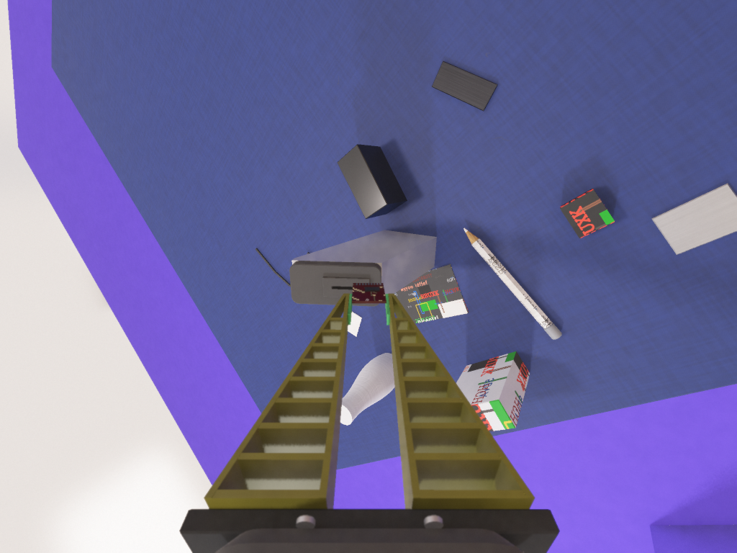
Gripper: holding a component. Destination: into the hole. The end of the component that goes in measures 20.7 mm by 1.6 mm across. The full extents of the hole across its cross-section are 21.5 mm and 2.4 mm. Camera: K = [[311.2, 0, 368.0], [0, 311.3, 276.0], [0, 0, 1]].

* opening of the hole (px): [346, 288]
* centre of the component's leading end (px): [368, 283]
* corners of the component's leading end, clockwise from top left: [353, 282], [383, 282], [383, 284], [353, 285]
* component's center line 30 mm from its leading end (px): [369, 301]
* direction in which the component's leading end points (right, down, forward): [-0.02, -0.34, 0.94]
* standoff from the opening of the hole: 10.1 mm
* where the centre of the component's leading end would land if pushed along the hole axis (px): [368, 278]
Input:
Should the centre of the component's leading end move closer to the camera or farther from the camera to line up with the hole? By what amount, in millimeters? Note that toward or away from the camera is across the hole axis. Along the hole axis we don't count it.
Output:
farther, 11.5 mm
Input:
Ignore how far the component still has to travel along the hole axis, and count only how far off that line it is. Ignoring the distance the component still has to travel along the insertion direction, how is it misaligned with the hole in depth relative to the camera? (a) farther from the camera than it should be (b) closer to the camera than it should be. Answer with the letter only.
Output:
b
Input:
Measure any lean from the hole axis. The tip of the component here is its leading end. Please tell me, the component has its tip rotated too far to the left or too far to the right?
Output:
Too far to the left.
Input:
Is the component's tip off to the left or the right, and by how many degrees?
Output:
The left, 5°
